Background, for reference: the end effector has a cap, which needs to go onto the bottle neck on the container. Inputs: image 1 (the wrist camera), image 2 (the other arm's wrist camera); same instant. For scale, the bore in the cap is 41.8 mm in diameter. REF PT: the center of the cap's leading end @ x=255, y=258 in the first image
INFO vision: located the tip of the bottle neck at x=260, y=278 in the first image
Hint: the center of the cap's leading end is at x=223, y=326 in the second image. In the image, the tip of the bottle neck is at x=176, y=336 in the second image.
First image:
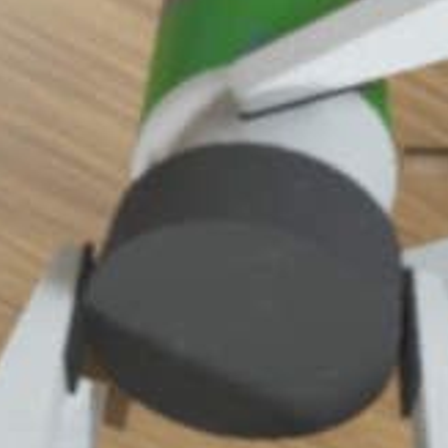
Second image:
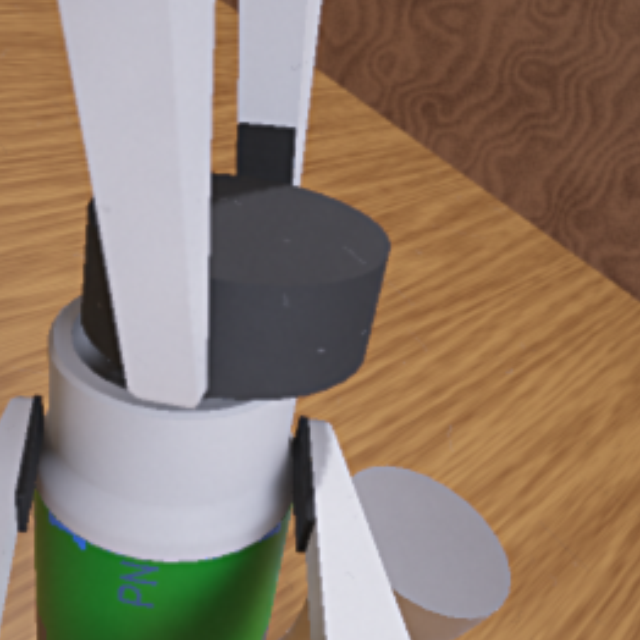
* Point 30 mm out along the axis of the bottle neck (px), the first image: x=254, y=427
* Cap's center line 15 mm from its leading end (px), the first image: x=240, y=329
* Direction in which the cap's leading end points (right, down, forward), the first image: [0.14, -0.68, 0.72]
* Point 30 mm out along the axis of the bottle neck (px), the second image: x=192, y=159
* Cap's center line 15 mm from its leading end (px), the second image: x=236, y=237
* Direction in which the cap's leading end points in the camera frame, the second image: [-0.10, 0.86, 0.50]
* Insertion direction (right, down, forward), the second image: [-0.07, 0.81, 0.59]
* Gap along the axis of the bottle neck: 3.1 mm
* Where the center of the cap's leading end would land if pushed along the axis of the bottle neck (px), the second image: x=221, y=342
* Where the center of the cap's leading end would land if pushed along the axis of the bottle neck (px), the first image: x=255, y=245
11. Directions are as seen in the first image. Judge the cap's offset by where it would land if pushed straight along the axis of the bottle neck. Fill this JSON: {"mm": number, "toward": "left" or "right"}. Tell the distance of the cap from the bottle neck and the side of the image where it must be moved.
{"mm": 0.9, "toward": "right"}
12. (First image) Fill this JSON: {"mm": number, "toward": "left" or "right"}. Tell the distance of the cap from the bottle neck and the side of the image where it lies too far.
{"mm": 0.9, "toward": "left"}
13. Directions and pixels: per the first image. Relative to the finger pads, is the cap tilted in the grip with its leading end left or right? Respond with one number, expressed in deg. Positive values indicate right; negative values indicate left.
6
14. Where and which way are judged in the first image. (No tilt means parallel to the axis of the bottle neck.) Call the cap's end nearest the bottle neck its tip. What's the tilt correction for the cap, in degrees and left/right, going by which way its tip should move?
6° left
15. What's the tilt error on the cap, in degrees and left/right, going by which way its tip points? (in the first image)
6° right
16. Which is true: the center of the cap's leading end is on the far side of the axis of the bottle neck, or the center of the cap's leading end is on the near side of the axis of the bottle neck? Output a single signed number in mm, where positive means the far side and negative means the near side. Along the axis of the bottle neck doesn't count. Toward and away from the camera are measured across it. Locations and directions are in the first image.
-7.2
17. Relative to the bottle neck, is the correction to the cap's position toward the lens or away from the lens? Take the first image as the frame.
Away from the lens
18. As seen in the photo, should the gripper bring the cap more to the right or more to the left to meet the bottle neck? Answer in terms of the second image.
It should bring it more to the left.
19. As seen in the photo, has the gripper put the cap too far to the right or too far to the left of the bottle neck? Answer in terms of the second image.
It has put it too far to the right.
